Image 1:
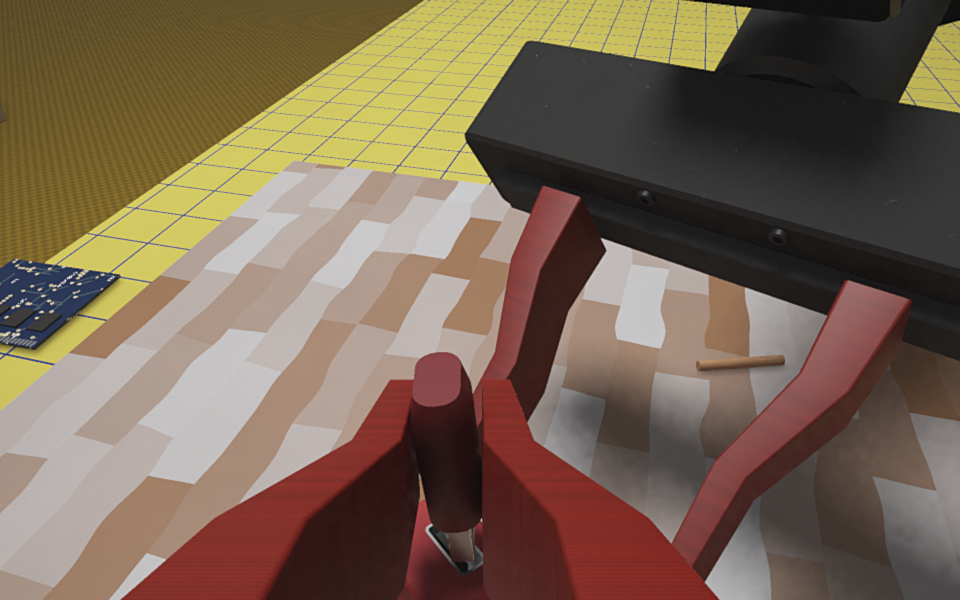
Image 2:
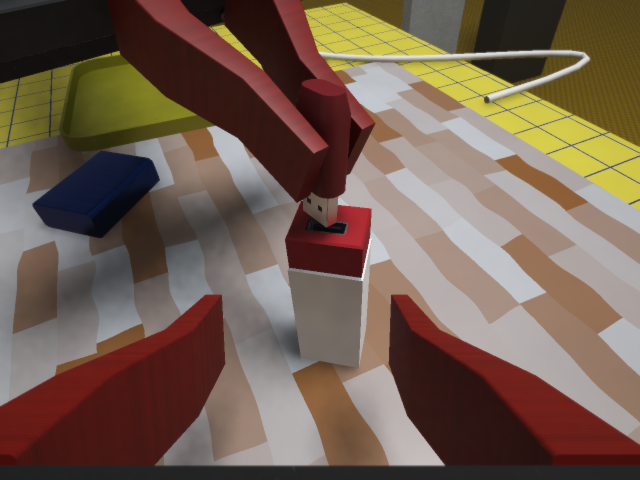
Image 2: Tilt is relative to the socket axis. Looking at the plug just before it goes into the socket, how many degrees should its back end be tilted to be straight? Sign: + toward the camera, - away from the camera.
+3°
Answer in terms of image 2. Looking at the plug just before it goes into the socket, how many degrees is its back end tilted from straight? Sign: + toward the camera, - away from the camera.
-3°
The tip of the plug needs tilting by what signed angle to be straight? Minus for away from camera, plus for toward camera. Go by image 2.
-3°
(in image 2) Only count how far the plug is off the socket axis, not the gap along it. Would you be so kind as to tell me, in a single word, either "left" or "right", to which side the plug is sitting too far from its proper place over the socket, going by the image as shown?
left
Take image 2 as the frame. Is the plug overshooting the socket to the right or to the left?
left
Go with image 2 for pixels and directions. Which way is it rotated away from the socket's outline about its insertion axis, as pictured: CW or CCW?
CW
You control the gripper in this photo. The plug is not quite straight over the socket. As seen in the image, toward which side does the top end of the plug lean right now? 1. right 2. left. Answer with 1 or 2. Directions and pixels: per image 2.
1
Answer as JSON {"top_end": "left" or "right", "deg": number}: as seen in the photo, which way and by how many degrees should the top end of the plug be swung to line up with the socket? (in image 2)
{"top_end": "left", "deg": 4}
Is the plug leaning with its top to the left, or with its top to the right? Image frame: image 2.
Top to the right
